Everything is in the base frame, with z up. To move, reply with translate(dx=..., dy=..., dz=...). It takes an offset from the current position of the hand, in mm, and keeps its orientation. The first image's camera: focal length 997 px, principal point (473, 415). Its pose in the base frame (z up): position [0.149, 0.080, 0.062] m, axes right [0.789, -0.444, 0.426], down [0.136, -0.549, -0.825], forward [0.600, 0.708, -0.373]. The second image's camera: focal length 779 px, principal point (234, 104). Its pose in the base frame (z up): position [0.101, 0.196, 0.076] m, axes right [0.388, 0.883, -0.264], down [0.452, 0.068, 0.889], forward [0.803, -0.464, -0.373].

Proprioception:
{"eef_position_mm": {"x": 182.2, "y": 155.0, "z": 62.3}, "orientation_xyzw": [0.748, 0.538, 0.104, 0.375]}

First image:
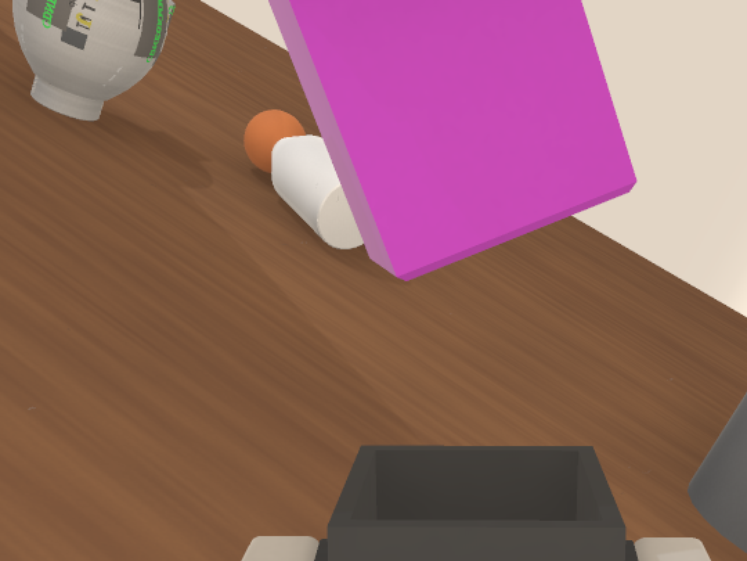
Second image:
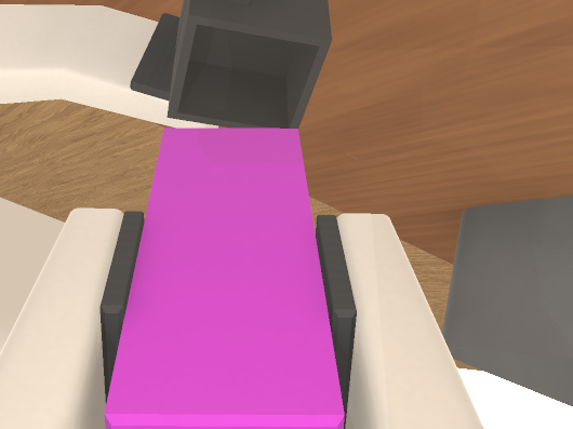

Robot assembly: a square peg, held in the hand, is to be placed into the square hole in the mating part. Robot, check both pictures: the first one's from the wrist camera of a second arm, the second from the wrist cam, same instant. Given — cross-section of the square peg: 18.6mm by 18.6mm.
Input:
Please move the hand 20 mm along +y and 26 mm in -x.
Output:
translate(dx=-26.0, dy=20.0, dz=0.0)
